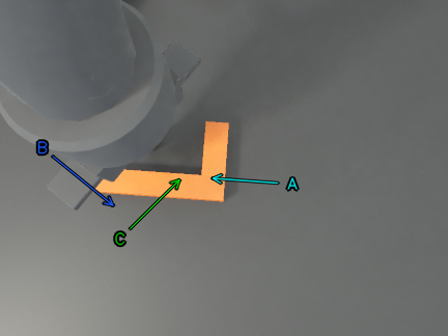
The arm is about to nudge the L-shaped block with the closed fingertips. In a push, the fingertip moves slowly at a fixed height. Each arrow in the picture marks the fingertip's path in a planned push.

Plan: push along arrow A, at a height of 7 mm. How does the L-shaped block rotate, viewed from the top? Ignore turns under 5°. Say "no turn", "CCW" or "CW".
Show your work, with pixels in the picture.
The push goes from [278, 183] to [213, 178].
In the picture, it goes mostly left.
The center of mass is at [176, 174].
The push's line passes through the center of mass.
Pushing left, through the center of mass, slides it with almost no turn.
Answer: no turn
